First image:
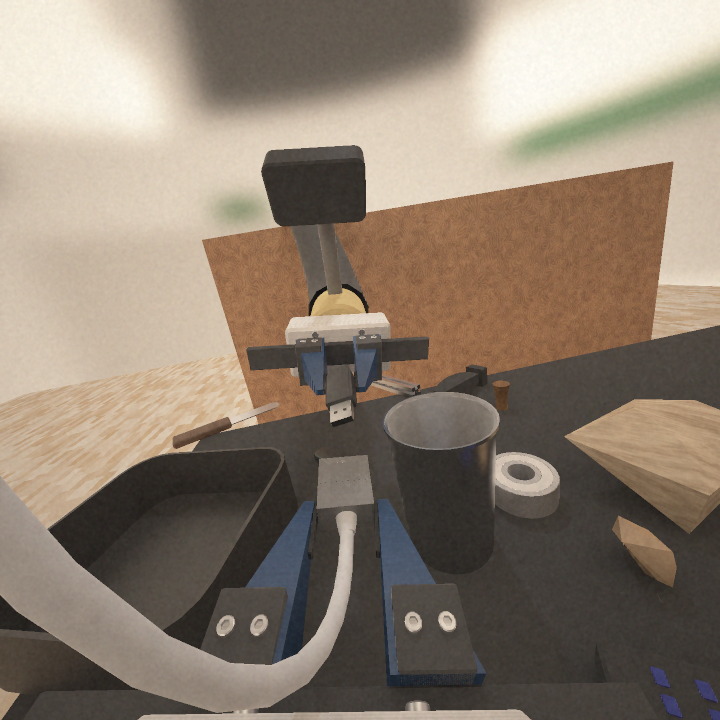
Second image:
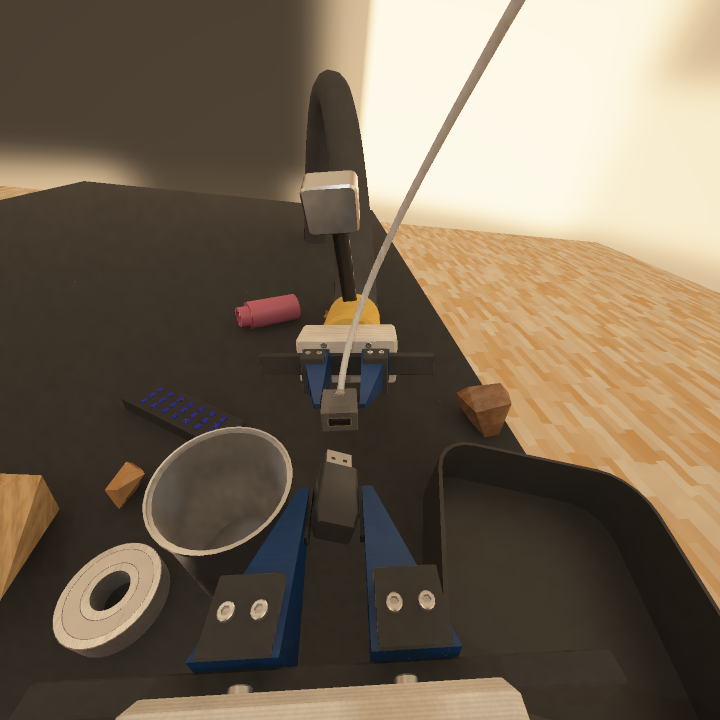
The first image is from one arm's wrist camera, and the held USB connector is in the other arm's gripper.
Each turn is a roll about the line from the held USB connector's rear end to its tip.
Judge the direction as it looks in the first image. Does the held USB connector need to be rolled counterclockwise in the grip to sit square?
no
